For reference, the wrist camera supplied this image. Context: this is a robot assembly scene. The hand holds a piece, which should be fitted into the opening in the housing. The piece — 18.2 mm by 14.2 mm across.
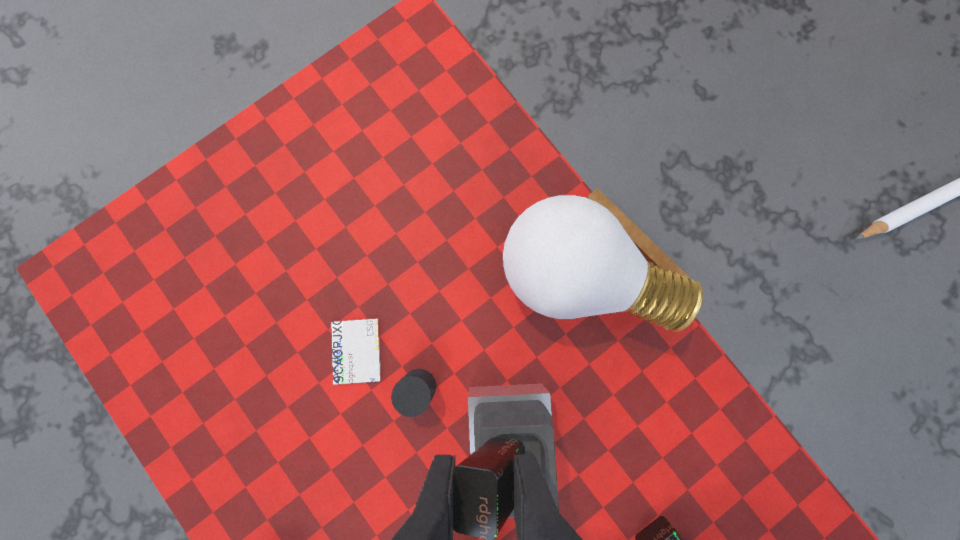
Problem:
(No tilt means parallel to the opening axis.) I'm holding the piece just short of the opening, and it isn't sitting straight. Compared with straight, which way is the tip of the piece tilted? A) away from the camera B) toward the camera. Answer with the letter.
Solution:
A
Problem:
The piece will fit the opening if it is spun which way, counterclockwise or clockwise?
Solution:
counterclockwise
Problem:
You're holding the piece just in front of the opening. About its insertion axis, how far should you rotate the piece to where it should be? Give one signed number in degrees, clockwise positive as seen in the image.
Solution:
-3°
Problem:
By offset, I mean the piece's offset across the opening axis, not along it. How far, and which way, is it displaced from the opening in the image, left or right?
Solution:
3.9 mm left
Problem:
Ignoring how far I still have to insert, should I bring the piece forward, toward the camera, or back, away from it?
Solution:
I should bring it back.
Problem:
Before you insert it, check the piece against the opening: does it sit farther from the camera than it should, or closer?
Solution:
Closer
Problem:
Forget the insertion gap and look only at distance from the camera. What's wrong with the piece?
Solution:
Too close to the camera.
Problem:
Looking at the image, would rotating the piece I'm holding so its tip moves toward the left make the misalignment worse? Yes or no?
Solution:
No
